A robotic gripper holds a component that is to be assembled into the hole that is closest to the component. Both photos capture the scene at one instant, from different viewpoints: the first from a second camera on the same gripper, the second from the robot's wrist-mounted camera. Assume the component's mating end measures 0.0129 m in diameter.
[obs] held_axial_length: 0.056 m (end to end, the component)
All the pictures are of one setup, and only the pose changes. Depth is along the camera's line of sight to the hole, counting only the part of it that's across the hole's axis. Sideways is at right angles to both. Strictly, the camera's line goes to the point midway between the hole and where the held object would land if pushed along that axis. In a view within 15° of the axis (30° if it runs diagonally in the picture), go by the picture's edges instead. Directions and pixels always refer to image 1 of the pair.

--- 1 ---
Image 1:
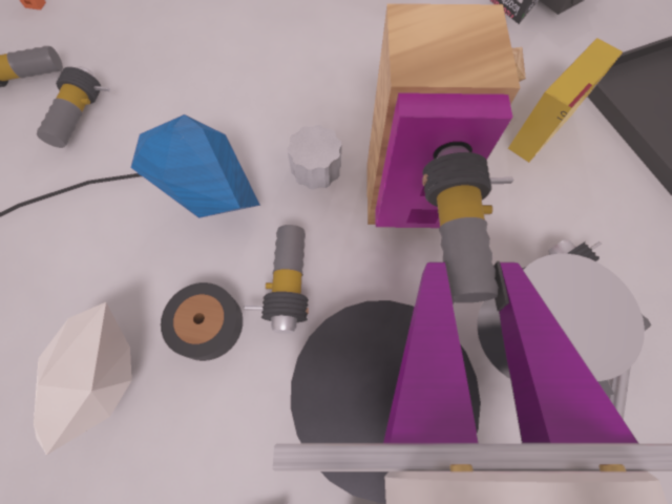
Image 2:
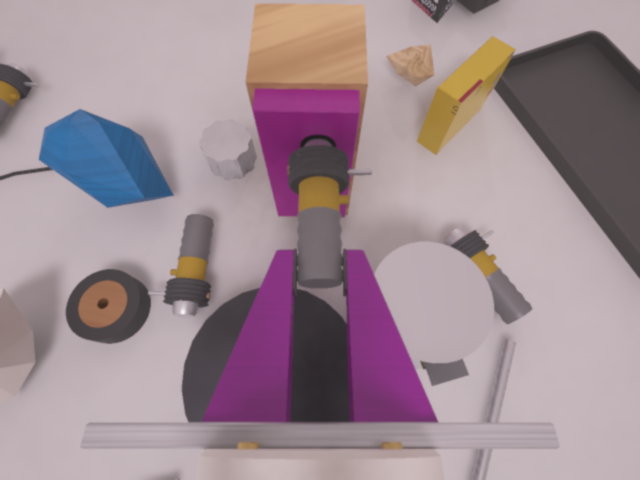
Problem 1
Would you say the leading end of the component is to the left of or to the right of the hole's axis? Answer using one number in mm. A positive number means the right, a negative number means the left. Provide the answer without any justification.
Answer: 0.0
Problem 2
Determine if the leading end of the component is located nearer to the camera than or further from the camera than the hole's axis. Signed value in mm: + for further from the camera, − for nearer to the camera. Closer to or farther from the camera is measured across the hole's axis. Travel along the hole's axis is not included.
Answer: 0.0
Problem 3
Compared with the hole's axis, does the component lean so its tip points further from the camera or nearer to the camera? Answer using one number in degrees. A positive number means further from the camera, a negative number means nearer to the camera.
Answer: -2

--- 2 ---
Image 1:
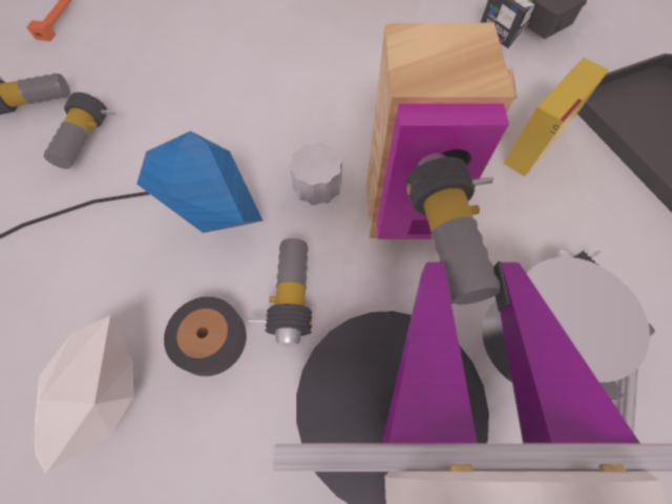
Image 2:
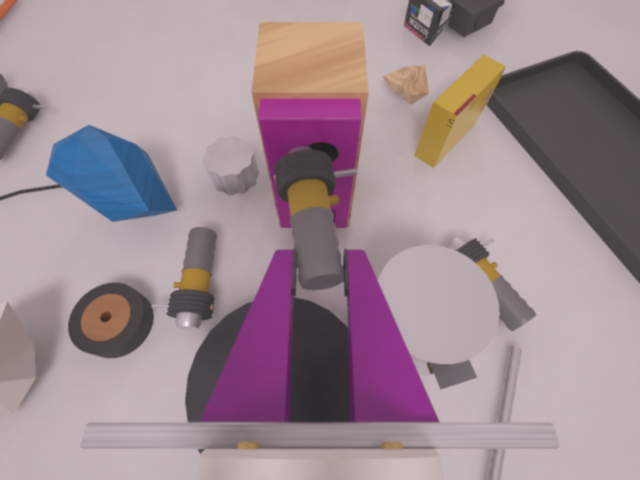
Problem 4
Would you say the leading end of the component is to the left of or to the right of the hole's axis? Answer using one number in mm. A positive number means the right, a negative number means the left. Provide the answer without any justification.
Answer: -7.6
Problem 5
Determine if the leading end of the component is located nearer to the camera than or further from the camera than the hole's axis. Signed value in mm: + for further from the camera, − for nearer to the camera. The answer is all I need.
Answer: -3.3
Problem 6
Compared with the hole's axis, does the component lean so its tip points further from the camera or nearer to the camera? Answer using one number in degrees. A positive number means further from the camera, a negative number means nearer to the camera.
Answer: -3

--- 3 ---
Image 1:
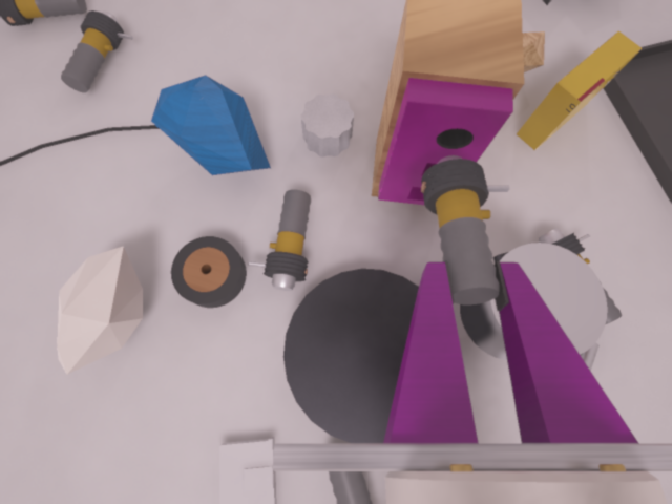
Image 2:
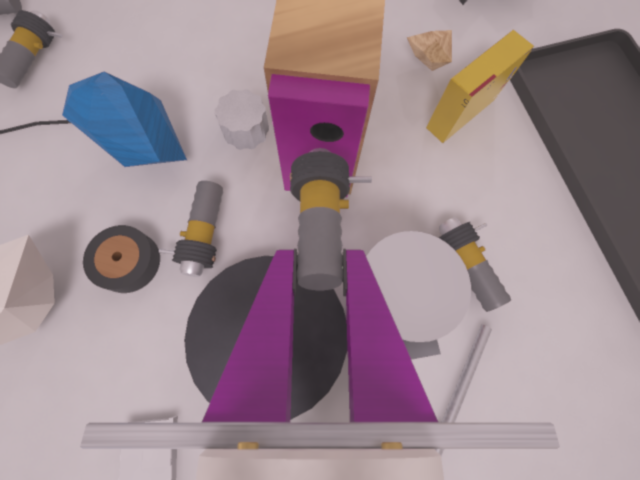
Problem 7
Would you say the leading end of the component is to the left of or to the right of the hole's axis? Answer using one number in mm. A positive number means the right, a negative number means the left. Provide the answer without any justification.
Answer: -1.6
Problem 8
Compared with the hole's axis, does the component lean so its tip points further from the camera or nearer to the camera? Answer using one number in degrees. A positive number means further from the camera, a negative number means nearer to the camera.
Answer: 10

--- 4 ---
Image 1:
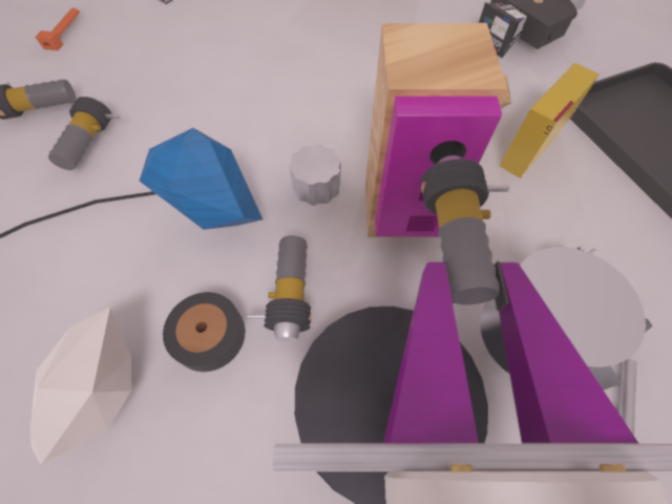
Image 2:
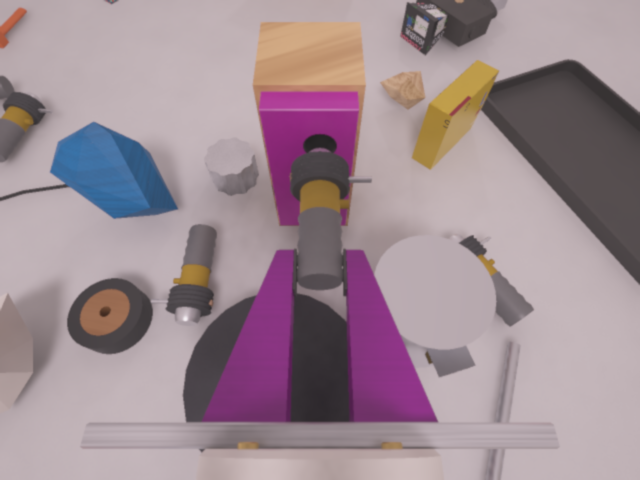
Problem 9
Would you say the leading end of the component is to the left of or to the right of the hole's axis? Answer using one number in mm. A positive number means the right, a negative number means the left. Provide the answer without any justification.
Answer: 0.0
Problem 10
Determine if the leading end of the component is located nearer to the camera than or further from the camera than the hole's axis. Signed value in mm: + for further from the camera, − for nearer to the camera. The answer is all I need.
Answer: 0.0
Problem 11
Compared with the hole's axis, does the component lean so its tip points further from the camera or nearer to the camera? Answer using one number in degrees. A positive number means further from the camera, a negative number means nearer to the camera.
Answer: 0
